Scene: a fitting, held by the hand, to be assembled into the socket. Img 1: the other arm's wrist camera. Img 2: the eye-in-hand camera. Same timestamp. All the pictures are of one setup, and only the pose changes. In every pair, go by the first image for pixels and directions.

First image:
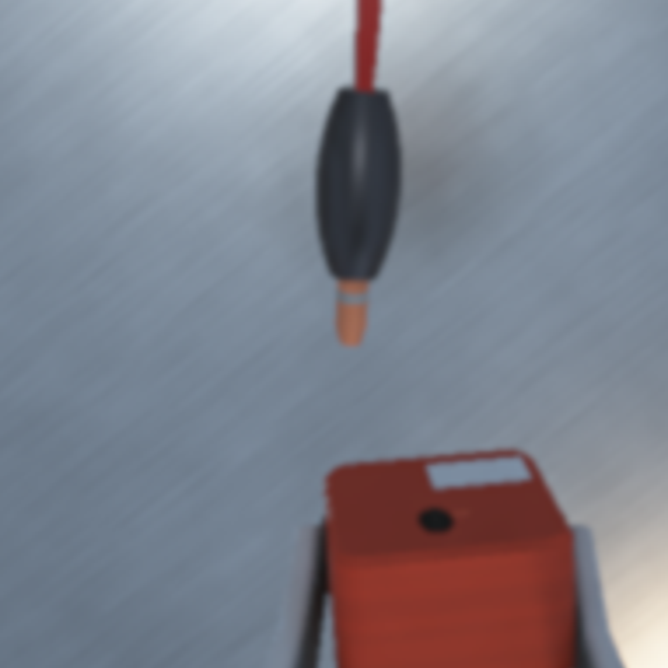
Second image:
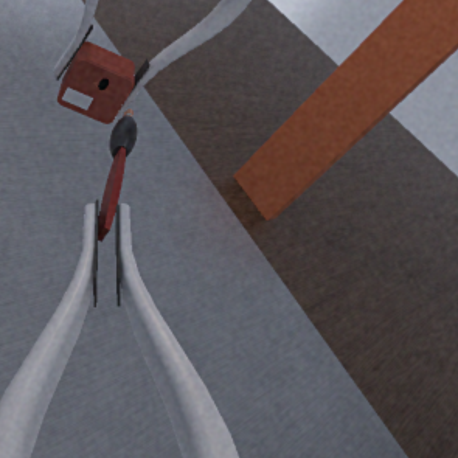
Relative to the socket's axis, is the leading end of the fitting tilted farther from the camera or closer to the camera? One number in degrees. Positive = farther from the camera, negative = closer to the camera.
-1
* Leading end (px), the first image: (349, 340)
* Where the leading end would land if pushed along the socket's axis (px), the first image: (360, 556)
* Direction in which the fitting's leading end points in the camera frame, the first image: [-0.07, 0.99, 0.15]
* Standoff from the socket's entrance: 23.1 mm

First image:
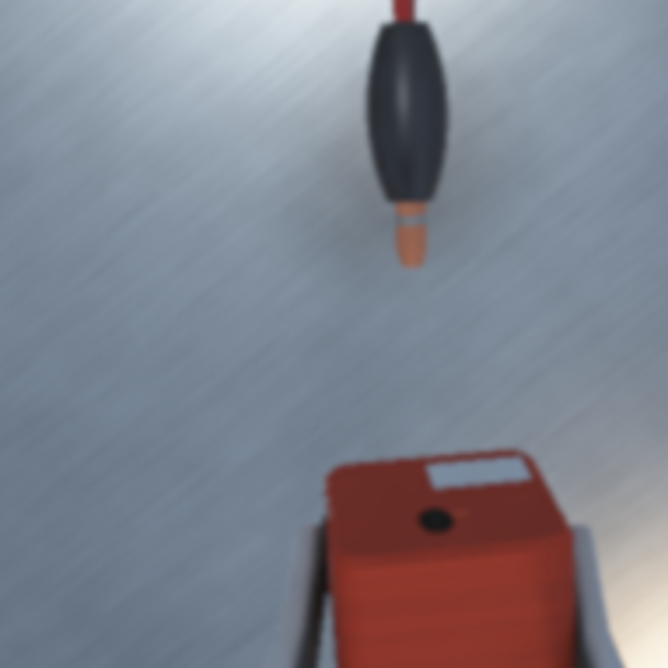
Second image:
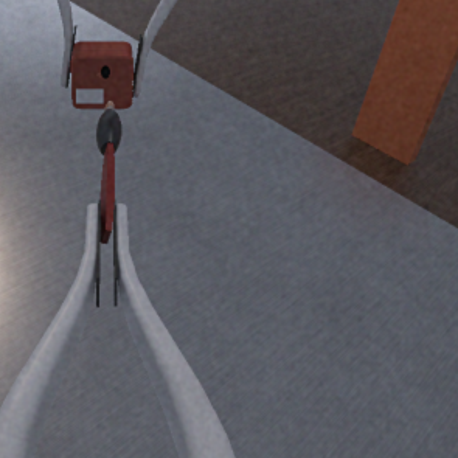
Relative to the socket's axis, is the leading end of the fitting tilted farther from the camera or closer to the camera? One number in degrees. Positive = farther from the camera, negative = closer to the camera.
-5
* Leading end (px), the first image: (412, 264)
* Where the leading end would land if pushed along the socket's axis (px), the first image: (422, 525)
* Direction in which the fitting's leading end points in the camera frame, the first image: [0.03, 1.00, 0.09]
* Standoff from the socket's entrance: 29.0 mm

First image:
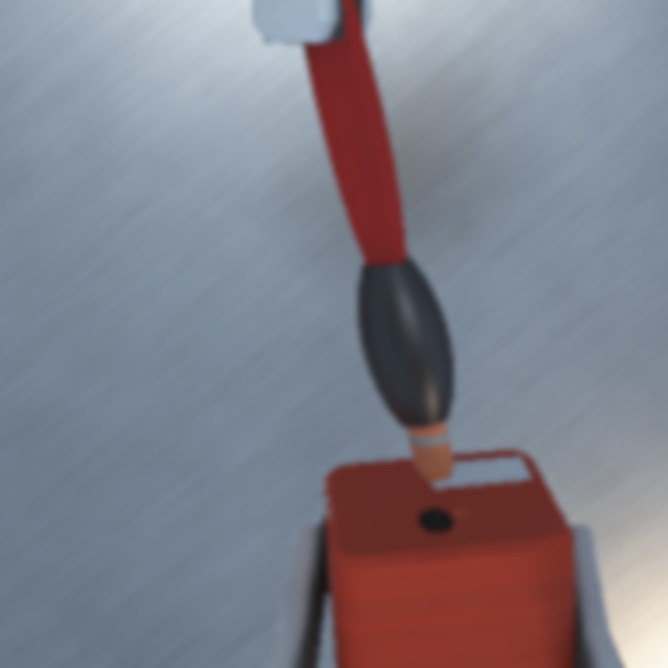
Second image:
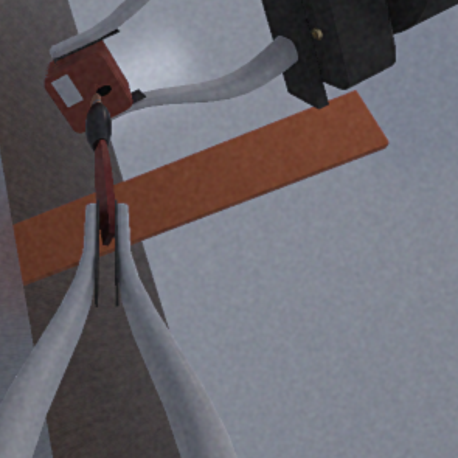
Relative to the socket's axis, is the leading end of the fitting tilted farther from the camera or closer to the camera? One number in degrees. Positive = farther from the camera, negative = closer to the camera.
-3
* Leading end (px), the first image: (437, 477)
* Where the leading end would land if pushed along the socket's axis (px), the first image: (438, 507)
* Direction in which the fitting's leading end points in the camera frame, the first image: [0.22, 0.97, 0.12]
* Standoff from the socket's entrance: 3.6 mm

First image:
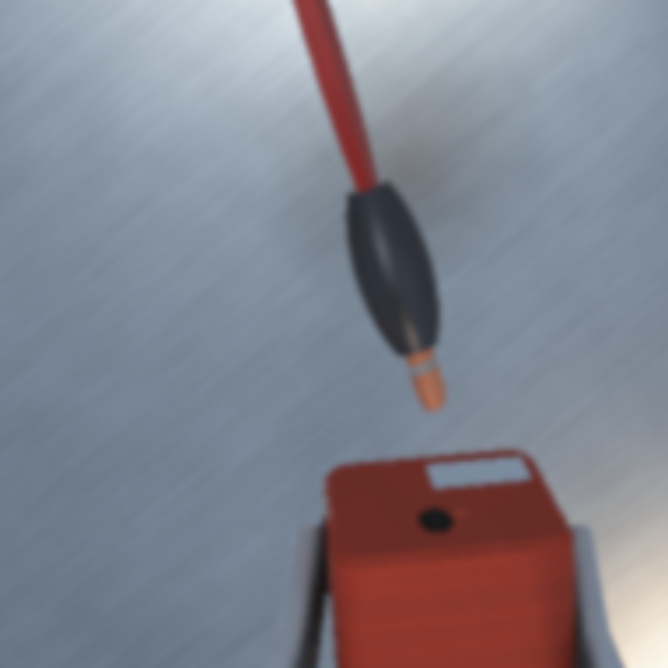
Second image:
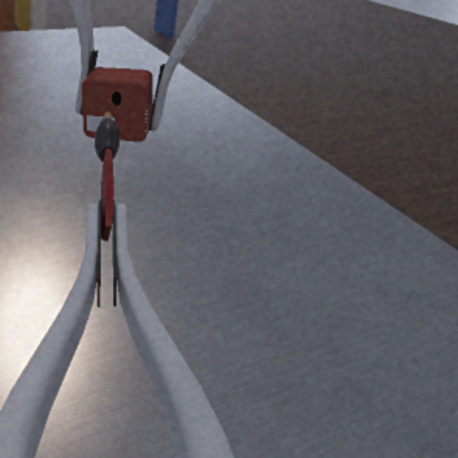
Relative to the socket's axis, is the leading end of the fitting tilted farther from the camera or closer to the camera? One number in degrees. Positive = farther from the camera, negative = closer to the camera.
-5
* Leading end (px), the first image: (435, 405)
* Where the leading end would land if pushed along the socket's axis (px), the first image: (439, 511)
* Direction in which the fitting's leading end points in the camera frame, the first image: [0.29, 0.95, 0.08]
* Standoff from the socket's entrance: 12.3 mm

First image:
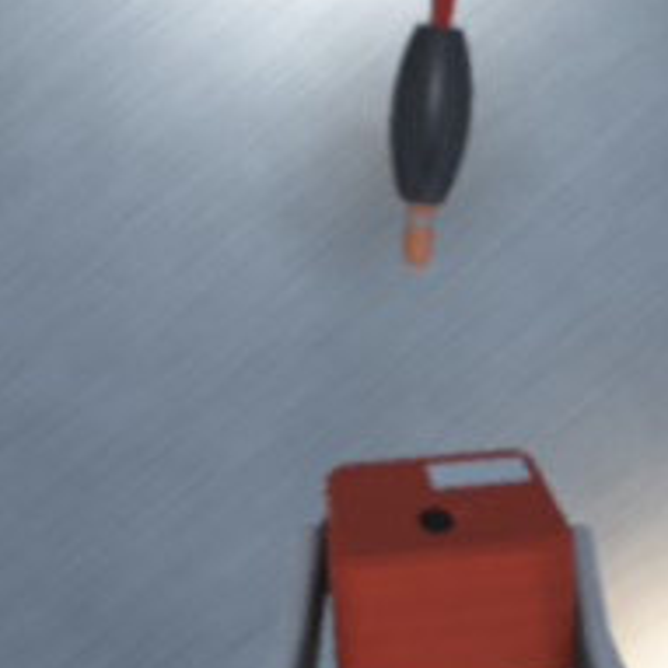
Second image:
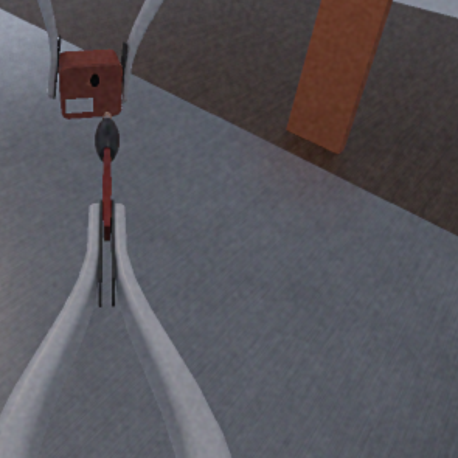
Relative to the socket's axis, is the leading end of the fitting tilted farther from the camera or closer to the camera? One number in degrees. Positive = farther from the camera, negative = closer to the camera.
-1
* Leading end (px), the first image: (414, 262)
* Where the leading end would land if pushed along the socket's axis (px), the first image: (424, 517)
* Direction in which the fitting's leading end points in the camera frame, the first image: [-0.11, 0.98, 0.14]
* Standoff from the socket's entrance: 28.8 mm

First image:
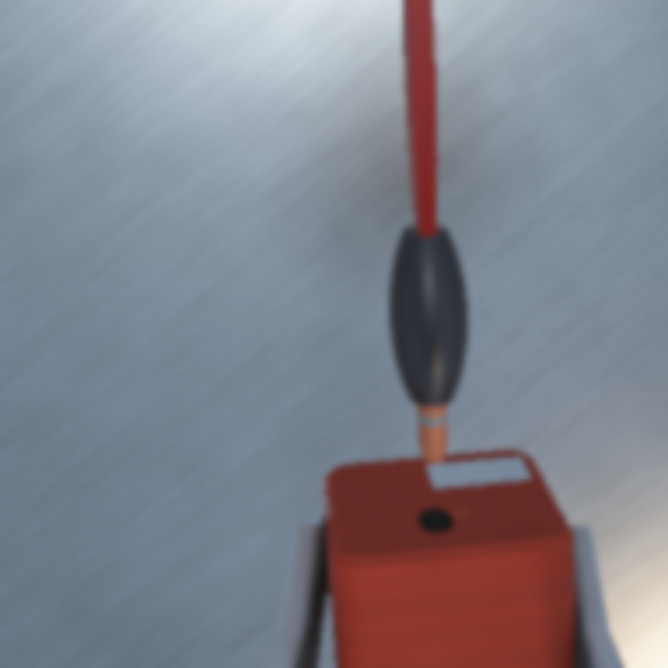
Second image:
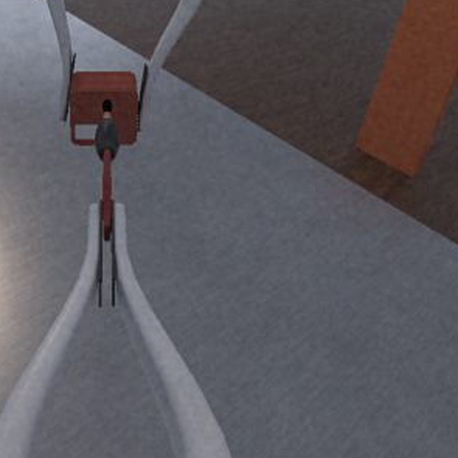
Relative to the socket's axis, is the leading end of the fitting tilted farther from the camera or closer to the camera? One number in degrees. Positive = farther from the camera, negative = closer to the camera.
0
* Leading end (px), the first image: (433, 456)
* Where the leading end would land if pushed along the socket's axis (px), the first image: (435, 520)
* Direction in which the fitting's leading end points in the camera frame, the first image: [0.03, 0.99, 0.17]
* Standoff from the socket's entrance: 7.4 mm
